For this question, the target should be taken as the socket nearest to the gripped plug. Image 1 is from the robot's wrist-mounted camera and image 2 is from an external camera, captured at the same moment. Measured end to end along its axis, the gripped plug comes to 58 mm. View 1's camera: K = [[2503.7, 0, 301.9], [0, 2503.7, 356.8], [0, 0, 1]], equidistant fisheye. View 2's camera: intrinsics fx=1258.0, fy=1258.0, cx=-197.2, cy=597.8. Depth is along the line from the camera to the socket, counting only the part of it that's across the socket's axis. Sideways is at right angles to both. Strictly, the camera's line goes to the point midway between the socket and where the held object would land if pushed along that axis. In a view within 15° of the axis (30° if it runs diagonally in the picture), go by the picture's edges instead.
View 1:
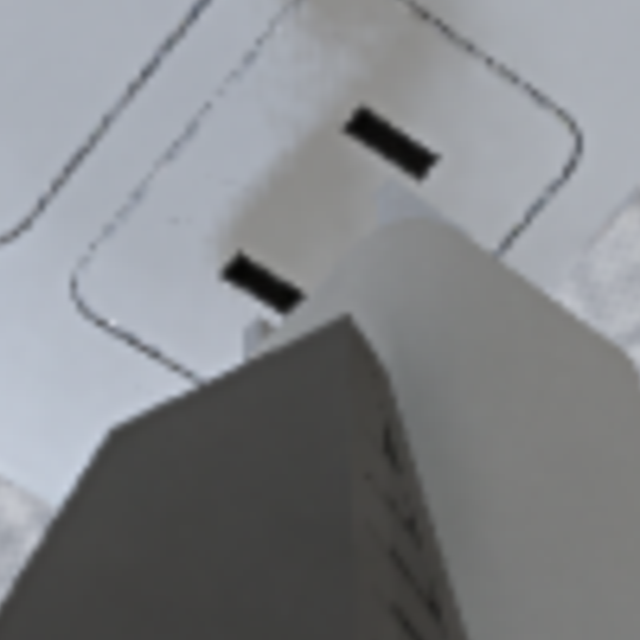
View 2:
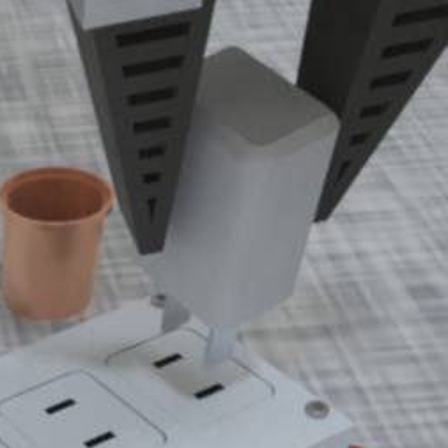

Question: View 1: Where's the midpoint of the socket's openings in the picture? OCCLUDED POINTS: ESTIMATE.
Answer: (329, 216)
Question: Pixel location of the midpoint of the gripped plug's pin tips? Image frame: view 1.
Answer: (354, 278)
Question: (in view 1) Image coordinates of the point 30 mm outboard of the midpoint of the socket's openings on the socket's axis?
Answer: (449, 472)
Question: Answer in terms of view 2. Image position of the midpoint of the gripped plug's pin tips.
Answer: (195, 344)
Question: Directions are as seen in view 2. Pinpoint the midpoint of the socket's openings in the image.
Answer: (188, 375)
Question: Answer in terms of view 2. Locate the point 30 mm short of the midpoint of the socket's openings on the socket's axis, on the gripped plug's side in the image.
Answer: (212, 247)
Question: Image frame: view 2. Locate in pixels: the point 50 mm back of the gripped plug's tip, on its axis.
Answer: (238, 134)
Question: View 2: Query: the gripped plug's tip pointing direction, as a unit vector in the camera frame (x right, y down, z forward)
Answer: [0.11, 0.55, 0.83]
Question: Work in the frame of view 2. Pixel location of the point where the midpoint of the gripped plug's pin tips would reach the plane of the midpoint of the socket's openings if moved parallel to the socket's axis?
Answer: (189, 376)
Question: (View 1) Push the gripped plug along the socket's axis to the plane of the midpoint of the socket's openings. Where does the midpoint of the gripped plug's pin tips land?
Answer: (326, 220)
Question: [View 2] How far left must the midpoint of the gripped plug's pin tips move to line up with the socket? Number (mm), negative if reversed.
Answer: 0
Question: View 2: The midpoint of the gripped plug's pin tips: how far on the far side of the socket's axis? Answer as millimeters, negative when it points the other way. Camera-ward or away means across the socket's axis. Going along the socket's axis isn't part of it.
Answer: 0
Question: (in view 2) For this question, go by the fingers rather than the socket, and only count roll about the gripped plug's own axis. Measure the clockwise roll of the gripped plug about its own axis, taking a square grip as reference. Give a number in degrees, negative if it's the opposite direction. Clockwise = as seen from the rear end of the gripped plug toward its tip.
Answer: -21.6
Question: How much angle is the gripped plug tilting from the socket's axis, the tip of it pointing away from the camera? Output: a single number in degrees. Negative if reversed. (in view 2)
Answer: 10.2
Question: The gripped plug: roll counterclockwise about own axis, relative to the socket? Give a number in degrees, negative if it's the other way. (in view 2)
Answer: 0.0
